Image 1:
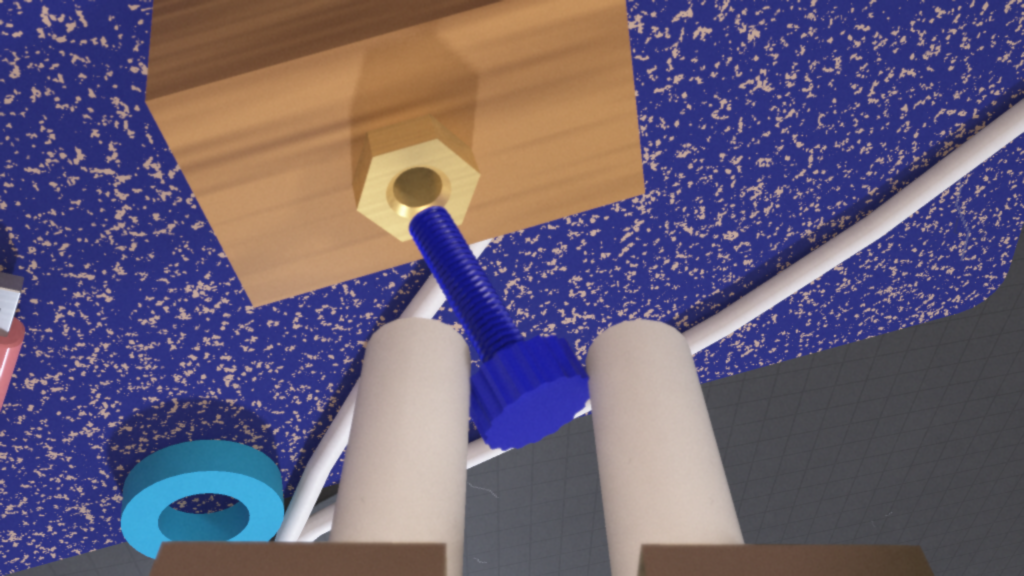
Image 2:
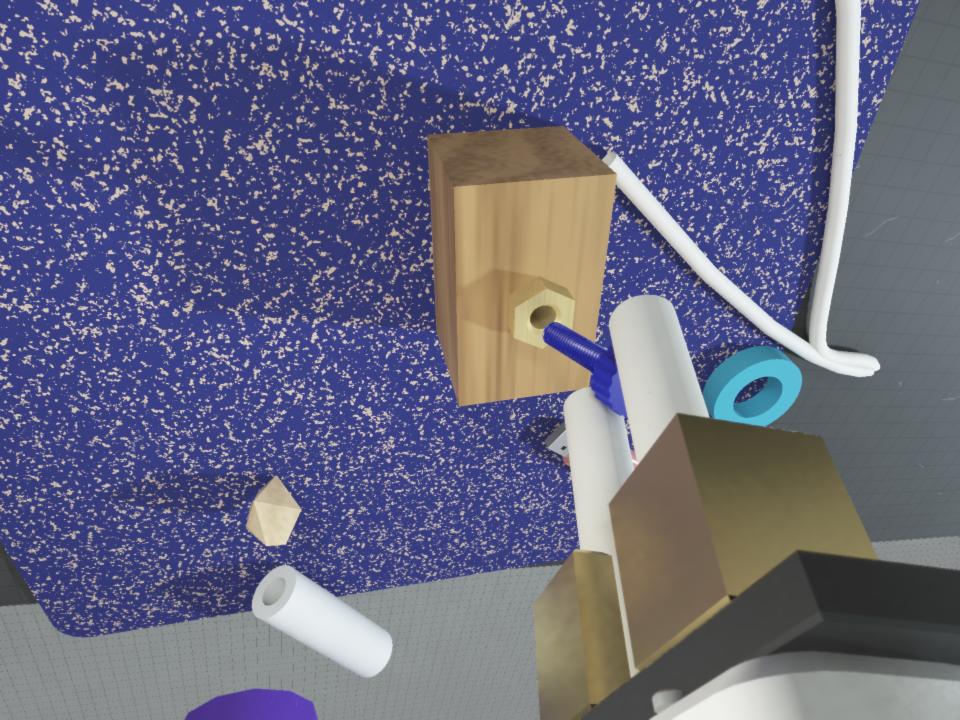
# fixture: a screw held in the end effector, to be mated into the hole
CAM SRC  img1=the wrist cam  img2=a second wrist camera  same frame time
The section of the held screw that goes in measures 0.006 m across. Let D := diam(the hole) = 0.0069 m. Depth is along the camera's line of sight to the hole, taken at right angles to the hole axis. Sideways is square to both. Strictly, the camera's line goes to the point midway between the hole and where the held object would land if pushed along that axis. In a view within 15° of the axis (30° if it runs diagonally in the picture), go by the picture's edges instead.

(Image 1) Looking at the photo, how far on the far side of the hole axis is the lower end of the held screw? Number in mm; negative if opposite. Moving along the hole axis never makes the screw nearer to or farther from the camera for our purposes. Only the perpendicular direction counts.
0.0

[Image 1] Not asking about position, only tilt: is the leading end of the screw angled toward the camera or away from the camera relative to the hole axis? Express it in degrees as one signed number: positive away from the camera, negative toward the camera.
-14

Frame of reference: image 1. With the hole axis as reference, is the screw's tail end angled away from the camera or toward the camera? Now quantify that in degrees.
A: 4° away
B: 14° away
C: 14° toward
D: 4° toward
B
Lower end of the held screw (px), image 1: (427,220)
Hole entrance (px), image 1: (418,192)
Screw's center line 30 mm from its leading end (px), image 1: (532,401)
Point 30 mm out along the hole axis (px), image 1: (460,346)
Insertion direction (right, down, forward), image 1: [-0.23, -0.66, 0.71]
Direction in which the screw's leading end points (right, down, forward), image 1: [-0.45, -0.74, 0.50]
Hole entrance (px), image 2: (544,319)
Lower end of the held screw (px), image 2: (552,333)
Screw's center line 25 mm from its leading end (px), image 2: (617,371)
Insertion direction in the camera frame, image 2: [-0.22, -0.58, 0.79]
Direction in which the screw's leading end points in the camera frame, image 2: [-0.44, -0.35, 0.83]
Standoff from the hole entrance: 6.4 mm
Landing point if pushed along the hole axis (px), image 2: (544,319)
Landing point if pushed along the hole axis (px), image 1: (420,192)
